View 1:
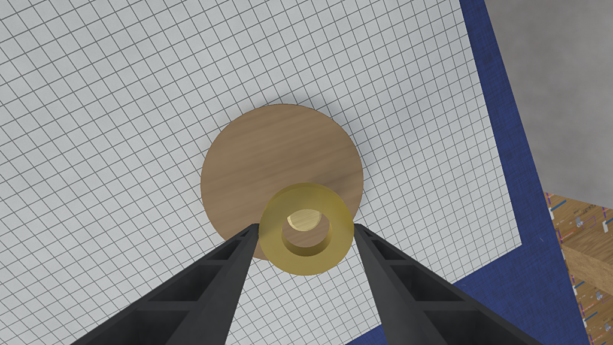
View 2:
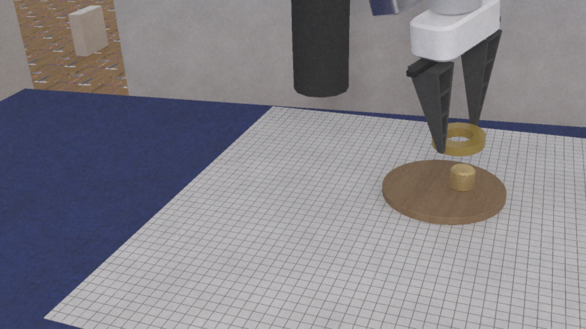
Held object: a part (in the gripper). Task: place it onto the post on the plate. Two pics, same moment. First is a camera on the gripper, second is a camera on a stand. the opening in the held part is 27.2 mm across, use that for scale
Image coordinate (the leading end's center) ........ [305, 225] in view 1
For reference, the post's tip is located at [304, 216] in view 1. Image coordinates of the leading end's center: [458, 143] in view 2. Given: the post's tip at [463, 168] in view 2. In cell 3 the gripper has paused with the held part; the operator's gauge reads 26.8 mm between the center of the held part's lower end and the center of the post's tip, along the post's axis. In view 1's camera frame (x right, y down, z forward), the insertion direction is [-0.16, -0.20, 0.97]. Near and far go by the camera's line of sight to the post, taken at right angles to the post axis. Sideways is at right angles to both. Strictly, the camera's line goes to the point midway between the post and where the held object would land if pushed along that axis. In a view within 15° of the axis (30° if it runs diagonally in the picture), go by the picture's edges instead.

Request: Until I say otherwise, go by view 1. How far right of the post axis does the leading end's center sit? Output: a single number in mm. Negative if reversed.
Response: -1.7

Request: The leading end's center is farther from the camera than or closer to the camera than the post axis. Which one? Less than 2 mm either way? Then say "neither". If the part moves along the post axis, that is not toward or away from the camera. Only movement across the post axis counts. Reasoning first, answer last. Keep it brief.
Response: View 1: leading end at [305, 225], post at [304, 216]
View 2: leading end at [458, 143], post at [463, 168]
Let g be the gap along the axis, d the offset away from view 1's camera, and s the offset to the right in view 1
s ≈ -1.7 mm
In view 1 it looks 5.1 mm out along the axis: 0.4 g + 0.91 d + 0.01 s = 5.1
In view 2 it looks 23.8 mm out along the axis: 0.89 g - 0.08 d + 0.44 s = 23.8
Solving: g = 27.0 mm, d = -6.3 mm
So: Closer

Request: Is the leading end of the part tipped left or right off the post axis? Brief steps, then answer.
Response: Leading end at [305, 225]
10 mm back along its center line: [306, 233]
If it were straight, that would be at [308, 233]
The difference has a component of 1.8 px left
At about 1.9 px/mm, that's 1.8 / 1.9 = 0.9 mm
Its rear end leans asin(0.9 / 10) = 5° that way, so its leading end points right
So: Right

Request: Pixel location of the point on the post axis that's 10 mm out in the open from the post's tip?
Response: [307, 221]

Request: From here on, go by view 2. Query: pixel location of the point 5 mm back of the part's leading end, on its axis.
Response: [458, 138]

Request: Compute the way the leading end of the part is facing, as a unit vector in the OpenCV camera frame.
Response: [0.11, 0.86, 0.50]

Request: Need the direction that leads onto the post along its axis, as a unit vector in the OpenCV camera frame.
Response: [0.04, 0.90, 0.44]

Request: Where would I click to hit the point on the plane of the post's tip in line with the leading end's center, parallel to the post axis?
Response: [456, 167]

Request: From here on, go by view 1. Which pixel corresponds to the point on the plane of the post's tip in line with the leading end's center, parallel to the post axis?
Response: [299, 208]
